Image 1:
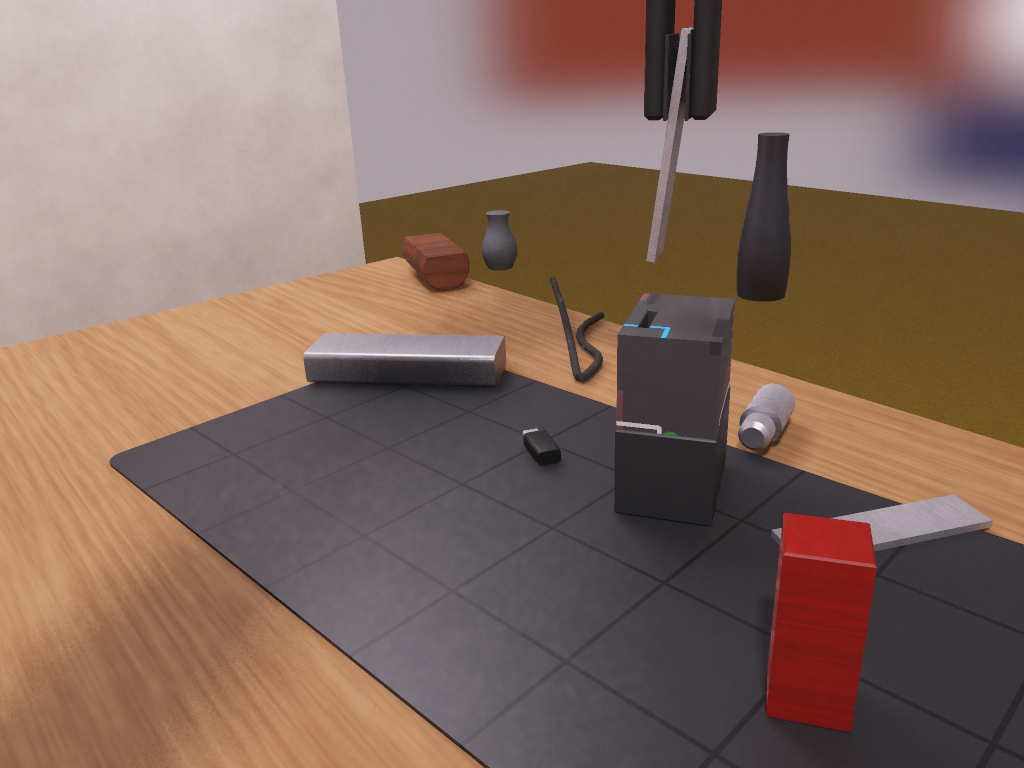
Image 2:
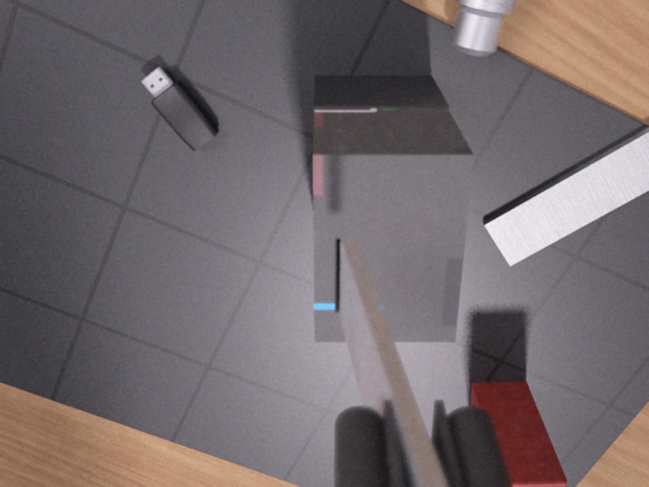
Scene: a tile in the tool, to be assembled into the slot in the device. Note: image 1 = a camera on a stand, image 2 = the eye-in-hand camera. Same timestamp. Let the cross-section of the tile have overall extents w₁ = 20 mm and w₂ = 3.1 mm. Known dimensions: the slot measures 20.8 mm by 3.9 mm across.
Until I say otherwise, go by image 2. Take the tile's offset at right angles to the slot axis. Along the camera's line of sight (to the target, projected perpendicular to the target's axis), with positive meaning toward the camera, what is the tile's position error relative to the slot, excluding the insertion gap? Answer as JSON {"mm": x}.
{"mm": 11.9}
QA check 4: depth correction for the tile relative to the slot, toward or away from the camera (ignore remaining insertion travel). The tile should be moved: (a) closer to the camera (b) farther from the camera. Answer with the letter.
b
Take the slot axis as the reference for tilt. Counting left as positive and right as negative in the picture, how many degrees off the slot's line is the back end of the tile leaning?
-7.1°
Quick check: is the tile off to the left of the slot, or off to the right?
It's off to the right.
